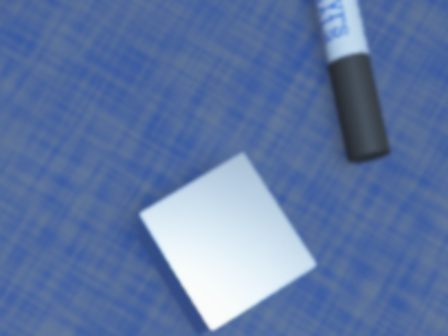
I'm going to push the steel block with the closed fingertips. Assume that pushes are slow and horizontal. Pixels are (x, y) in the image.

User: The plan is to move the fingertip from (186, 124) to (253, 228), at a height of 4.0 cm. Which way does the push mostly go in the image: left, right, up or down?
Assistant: down

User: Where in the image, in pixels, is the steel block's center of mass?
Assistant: (218, 250)

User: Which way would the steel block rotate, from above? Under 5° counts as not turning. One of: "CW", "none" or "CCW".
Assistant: CW
